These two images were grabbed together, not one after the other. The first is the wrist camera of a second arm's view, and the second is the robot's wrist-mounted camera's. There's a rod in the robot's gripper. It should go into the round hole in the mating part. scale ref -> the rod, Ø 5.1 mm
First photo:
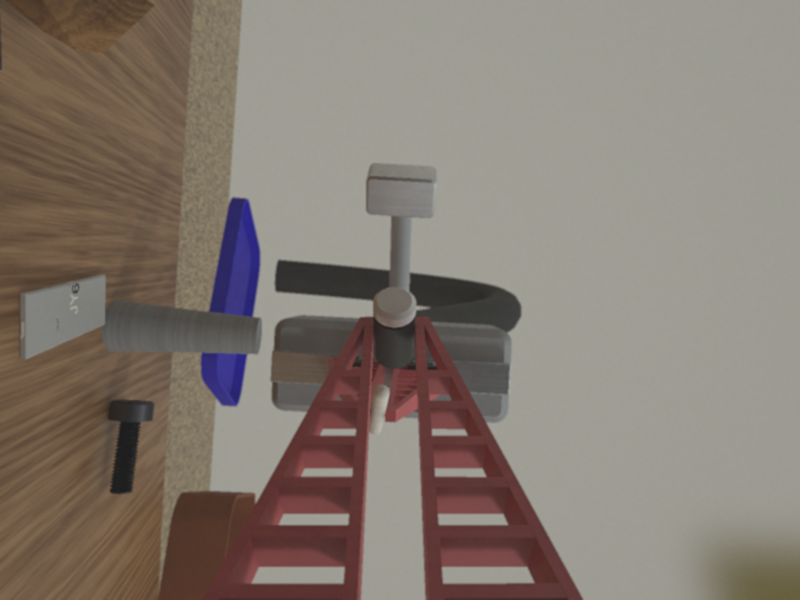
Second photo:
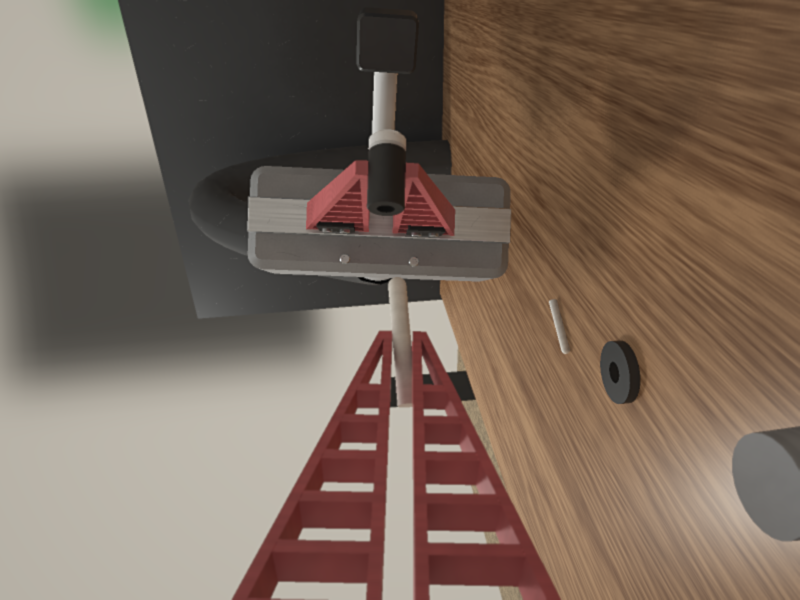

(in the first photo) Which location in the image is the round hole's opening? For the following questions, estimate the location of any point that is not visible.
(394, 353)

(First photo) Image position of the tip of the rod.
(382, 389)

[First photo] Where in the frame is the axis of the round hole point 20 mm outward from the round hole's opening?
(393, 389)

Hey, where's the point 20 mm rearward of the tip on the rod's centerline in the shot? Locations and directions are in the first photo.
(378, 411)

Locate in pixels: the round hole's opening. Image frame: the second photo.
(385, 209)

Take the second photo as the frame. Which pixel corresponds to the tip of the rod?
(396, 277)

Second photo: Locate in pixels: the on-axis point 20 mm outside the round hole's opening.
(384, 272)

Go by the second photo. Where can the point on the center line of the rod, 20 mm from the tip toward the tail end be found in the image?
(402, 343)

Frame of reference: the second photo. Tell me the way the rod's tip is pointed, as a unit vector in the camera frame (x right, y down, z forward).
[-0.08, -0.92, 0.38]

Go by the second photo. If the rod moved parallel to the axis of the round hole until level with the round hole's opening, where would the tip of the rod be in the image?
(398, 208)

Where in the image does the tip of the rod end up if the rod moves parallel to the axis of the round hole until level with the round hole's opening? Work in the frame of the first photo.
(381, 350)

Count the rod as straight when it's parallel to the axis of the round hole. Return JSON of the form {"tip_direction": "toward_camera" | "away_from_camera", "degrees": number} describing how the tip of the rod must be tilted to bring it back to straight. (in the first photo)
{"tip_direction": "away_from_camera", "degrees": 8}

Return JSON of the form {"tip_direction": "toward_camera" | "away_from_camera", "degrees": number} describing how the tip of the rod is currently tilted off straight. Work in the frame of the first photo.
{"tip_direction": "toward_camera", "degrees": 8}

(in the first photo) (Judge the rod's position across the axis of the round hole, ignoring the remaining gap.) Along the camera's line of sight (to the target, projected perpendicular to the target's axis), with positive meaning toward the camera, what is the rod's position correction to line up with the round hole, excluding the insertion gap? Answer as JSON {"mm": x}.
{"mm": 1.1}

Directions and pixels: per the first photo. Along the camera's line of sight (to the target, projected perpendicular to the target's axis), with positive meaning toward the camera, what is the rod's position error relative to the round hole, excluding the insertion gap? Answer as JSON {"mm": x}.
{"mm": -1.1}

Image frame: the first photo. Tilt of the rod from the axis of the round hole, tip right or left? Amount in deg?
Right, 5°

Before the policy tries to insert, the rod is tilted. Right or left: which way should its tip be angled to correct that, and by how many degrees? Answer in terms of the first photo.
Left, 5 degrees

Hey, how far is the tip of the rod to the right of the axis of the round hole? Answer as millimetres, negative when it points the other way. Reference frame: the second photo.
3.7

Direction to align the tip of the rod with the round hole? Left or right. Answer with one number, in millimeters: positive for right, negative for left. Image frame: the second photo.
-3.7
